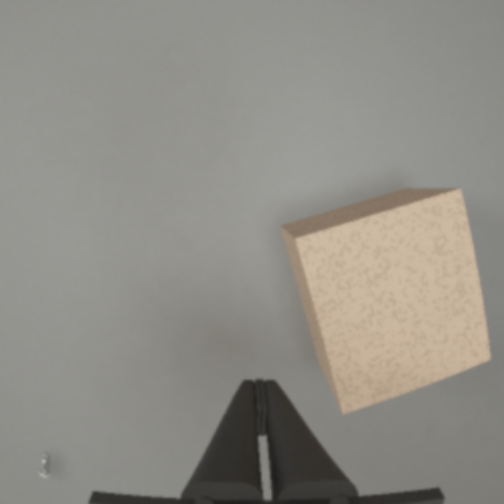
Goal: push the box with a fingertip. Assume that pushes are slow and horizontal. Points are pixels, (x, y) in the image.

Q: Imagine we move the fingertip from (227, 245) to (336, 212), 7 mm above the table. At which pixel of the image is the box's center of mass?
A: (381, 289)

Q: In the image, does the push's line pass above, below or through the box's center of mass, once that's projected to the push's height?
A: Above it

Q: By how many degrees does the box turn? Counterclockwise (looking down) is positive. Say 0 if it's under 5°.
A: -39
